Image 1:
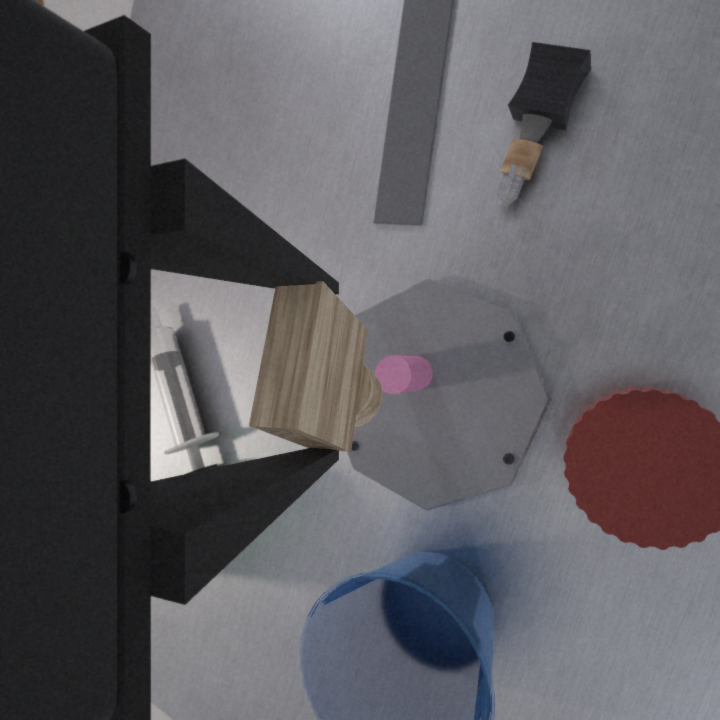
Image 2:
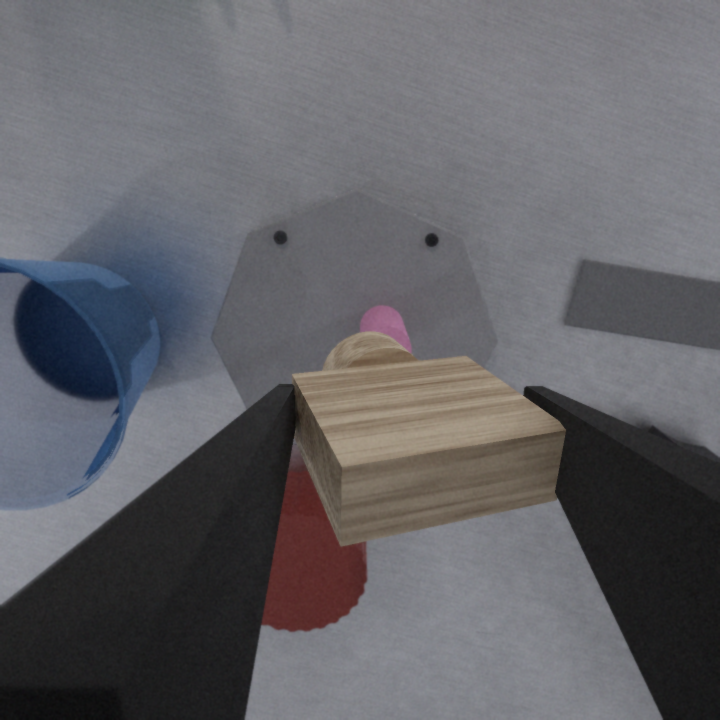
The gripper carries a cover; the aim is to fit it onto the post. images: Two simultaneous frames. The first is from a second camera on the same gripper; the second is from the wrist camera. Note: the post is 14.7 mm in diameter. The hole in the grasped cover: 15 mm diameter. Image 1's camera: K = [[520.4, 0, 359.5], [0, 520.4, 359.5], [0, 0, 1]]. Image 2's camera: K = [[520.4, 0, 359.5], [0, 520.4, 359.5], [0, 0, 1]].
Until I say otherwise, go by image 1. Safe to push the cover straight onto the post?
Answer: No. Swing the cover's back end 17.7° toward the bottom of the picture and 5.6° to the far side, pivoting on its leading end. Shift the cover 6 mm toward the top of the picture and 4 mm to the near side. Then guide it straight on.
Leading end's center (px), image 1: (352, 396)
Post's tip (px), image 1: (392, 374)
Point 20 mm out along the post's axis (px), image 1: (371, 376)
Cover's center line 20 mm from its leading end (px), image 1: (327, 380)
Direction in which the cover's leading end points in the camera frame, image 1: [0.35, 0.31, 0.88]
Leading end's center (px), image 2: (364, 374)
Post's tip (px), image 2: (386, 350)
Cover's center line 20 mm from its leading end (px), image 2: (397, 412)
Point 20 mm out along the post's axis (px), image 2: (390, 374)
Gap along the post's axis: 29 mm
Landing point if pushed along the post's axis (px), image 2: (363, 340)
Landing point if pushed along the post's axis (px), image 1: (384, 392)

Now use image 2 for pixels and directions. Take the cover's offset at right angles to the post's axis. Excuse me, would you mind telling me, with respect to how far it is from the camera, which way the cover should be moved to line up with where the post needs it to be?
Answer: Farther from the camera

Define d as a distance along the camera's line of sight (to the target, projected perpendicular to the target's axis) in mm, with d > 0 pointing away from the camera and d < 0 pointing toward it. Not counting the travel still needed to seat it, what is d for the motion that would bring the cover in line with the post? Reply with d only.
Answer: 4
